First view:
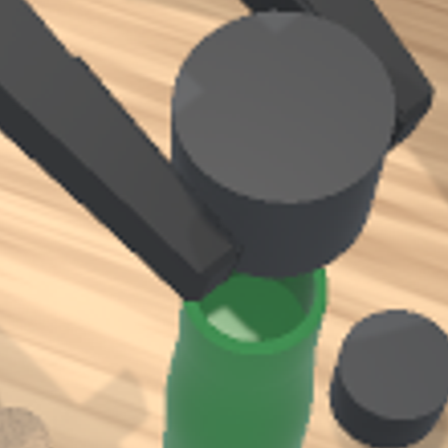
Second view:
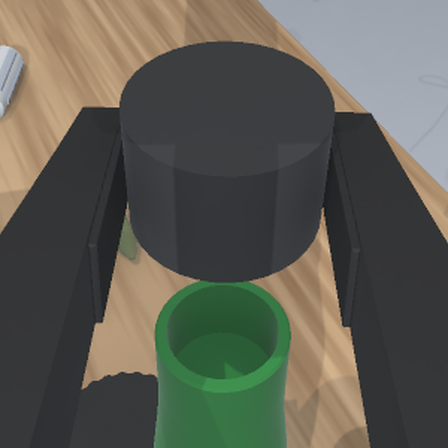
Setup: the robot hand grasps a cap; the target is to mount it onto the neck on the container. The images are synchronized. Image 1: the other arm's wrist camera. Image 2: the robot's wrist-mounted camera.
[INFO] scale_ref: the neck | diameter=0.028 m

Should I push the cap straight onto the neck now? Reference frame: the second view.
Yes. It's lined up and straight, so guide it straight on.
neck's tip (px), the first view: x=255, y=286
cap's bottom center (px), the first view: x=271, y=188
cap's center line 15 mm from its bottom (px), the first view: x=278, y=137
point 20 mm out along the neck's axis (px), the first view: x=263, y=233
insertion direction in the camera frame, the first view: [-0.01, 0.33, 0.94]
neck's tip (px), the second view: x=222, y=329
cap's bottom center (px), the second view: x=225, y=208
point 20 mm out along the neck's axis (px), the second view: x=224, y=266
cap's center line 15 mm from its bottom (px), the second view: x=226, y=144
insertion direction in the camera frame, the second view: [-0.03, 0.76, 0.65]
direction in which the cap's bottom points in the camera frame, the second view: [-0.02, 0.76, 0.65]
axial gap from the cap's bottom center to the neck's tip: 35.5 mm
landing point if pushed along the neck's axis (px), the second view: x=222, y=328
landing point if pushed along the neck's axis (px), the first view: x=256, y=287
